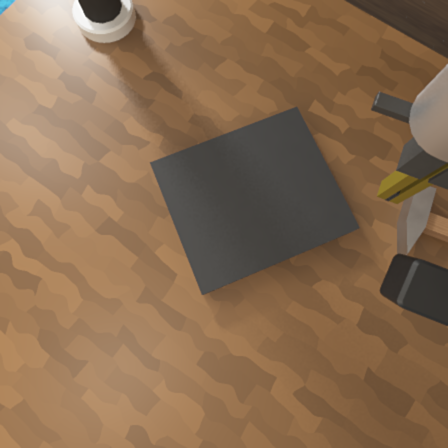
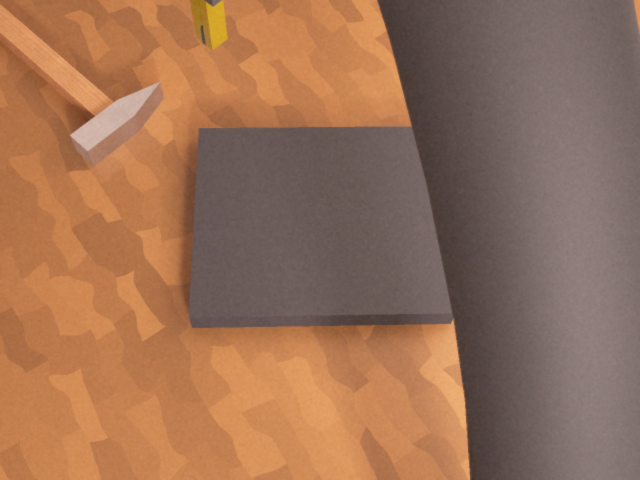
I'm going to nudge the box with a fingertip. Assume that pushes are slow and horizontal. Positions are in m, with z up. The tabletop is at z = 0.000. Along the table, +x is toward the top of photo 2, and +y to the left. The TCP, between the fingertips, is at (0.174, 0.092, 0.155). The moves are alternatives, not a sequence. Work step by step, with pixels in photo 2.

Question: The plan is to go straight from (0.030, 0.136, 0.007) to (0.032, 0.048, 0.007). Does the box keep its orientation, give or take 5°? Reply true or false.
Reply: Center of mass: (319, 221)
Path: (164, 292) to (270, 291)
Looking along the push, its line passes 0.063 m right of the center of mass.
Pushing on the right turns it counterclockwise.
Answer: false

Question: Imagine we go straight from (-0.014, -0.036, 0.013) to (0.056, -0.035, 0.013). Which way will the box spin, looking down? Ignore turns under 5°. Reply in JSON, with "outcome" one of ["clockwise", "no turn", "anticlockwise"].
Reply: Center of mass: (319, 221)
Path: (374, 341) to (369, 263)
Looking along the push, its line passes 0.041 m right of the center of mass.
Pushing on the right turns it counterclockwise.
Answer: {"outcome": "anticlockwise"}

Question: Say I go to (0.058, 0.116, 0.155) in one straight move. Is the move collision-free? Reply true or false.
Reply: Path of the gripper's tip: (211, 39) to (167, 168)
Height above the table: 0.155 m to 0.155 m
Nothing is in the way.
Answer: true

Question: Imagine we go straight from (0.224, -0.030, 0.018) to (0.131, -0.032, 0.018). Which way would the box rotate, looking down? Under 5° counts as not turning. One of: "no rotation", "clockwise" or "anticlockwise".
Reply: Center of mass: (319, 221)
Path: (360, 99) to (365, 185)
Looking along the push, its line passes 0.041 m left of the center of mass.
Pushing on the left turns it clockwise.
Answer: clockwise

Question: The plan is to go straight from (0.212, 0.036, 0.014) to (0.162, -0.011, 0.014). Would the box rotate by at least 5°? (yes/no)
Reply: Center of mass: (319, 221)
Path: (288, 111) to (340, 157)
Looking along the push, its line passes 0.059 m left of the center of mass.
Pushing on the left turns it clockwise.
Answer: yes

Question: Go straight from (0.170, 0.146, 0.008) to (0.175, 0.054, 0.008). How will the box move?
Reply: Center of mass: (319, 221)
Path: (167, 152) to (268, 148)
Looking along the push, its line passes 0.080 m left of the center of mass.
Pushing on the left turns it clockwise.
Answer: It slides, and turns clockwise by about 20° (seen from above).
